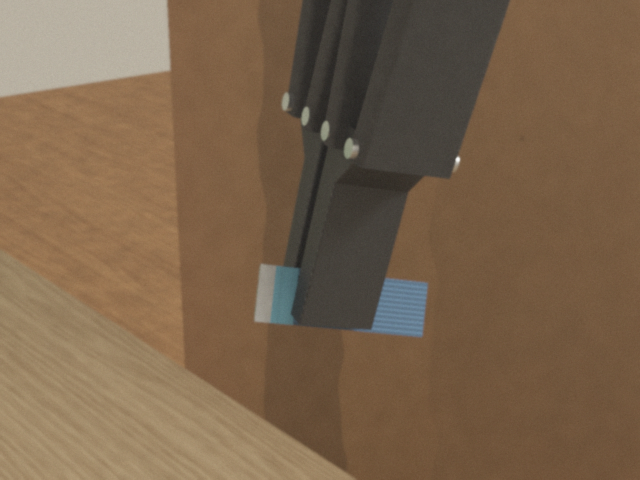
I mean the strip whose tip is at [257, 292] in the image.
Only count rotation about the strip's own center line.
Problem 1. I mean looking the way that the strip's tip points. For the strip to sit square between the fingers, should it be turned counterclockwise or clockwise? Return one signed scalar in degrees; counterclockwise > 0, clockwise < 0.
19
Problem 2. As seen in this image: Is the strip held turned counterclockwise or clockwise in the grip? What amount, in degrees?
counterclockwise, 19°
